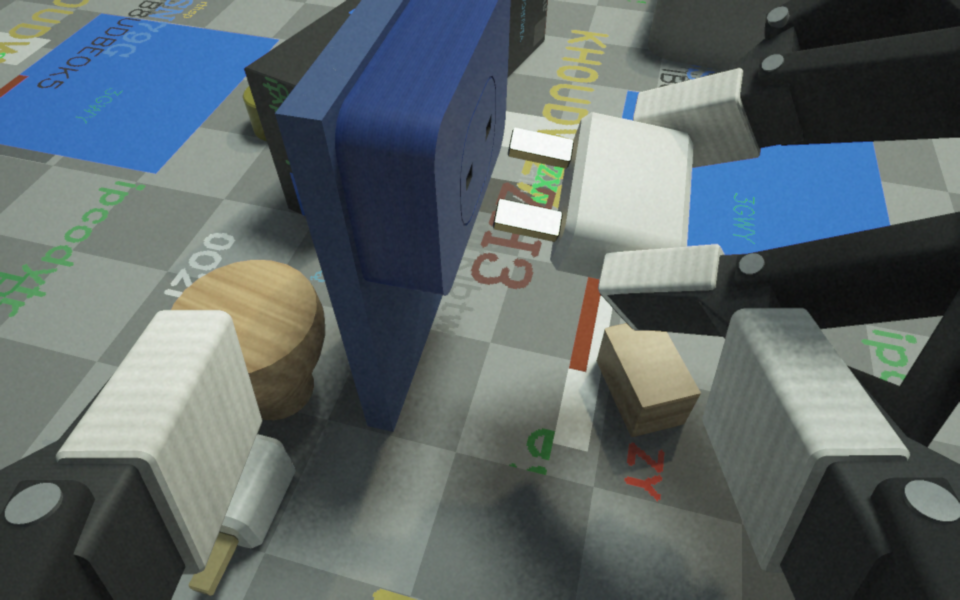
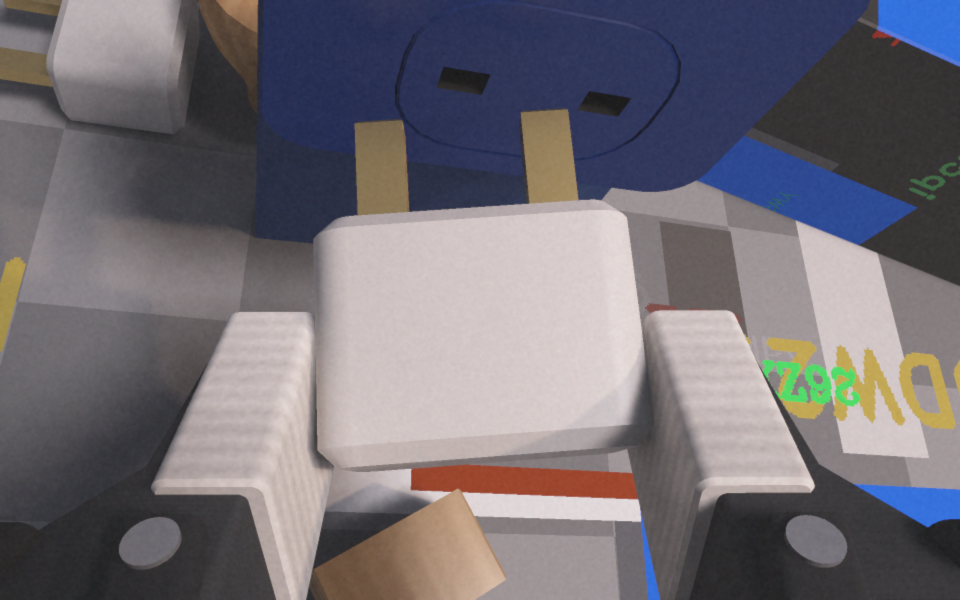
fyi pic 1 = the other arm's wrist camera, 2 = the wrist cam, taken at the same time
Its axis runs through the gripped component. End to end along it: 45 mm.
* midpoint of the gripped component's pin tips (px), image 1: [502, 177]
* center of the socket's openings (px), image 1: [479, 151]
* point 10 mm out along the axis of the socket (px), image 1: [515, 156]
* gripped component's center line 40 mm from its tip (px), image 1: [655, 209]
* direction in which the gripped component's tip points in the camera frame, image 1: [-0.98, -0.20, -0.02]
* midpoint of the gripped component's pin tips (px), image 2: [461, 120]
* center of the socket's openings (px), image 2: [535, 92]
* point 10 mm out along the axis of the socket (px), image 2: [539, 149]
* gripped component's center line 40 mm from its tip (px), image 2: [484, 417]
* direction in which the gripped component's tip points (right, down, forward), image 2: [-0.07, -0.97, 0.25]
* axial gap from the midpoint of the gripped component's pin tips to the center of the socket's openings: 9.0 mm
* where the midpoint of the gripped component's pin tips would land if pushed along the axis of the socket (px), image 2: [460, 67]
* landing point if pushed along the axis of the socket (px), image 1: [468, 171]
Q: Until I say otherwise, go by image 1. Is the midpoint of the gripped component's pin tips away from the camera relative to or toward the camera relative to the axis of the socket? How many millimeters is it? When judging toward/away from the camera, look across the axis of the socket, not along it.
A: toward, 11.0 mm
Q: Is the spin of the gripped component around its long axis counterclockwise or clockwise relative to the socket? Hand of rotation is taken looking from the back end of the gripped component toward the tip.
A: counterclockwise
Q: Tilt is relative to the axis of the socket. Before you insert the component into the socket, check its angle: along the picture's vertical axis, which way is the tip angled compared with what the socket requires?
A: Up
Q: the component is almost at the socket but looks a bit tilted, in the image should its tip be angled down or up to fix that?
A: its tip should be angled down.
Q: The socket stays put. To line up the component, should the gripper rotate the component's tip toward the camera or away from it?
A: Rotate the tip 9° away from the camera.
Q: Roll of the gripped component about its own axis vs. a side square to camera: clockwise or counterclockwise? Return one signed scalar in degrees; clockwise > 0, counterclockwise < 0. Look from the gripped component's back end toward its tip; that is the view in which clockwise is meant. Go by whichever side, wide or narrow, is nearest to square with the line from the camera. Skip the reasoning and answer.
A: 34
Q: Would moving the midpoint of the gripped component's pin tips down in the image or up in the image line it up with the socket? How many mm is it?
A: up, 5.6 mm
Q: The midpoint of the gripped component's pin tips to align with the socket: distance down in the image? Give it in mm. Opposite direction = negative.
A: -5.6
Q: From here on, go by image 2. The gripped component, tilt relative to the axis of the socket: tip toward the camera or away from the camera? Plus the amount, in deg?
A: toward, 9 degrees
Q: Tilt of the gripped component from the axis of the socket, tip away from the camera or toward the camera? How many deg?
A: toward, 9 degrees
